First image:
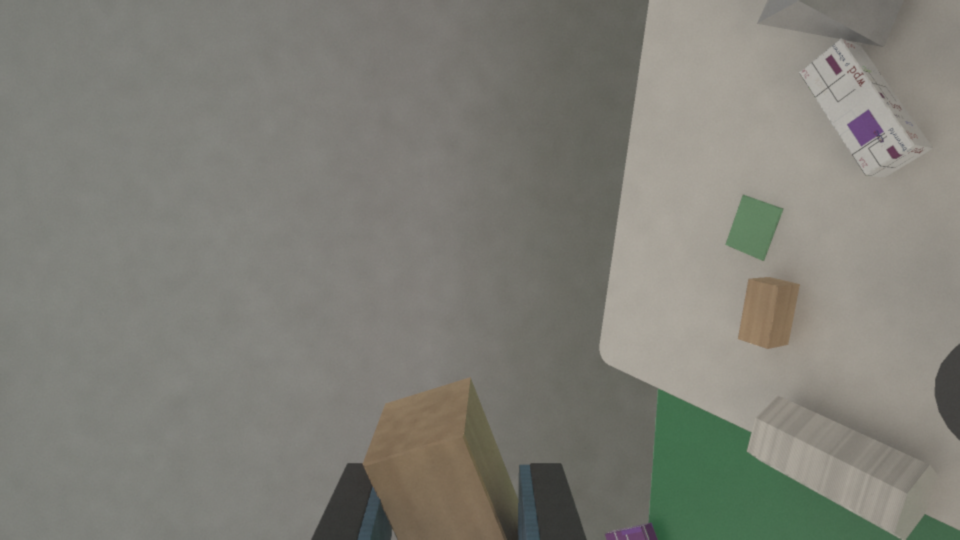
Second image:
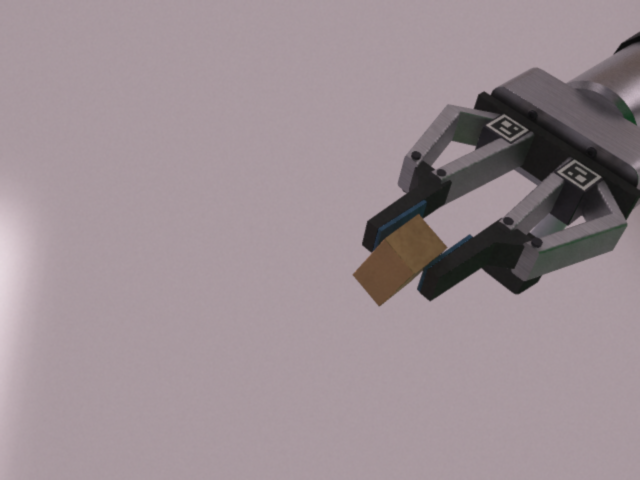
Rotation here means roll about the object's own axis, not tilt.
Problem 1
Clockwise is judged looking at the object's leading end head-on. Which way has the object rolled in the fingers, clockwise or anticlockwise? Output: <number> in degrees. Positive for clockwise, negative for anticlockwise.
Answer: +20
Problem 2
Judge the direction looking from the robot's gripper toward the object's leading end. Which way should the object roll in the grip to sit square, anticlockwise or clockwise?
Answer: clockwise
